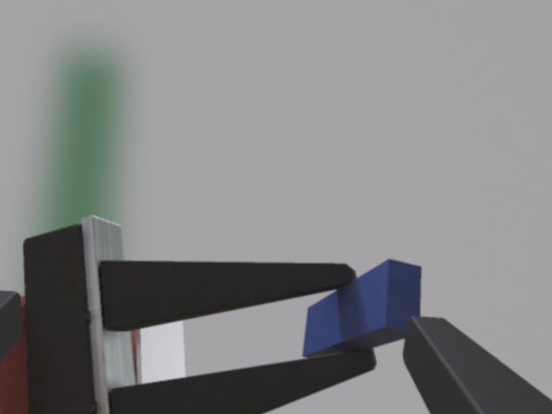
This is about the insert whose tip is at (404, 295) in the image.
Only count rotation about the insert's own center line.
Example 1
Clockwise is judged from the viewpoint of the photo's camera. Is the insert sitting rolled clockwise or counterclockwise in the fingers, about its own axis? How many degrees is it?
20° clockwise
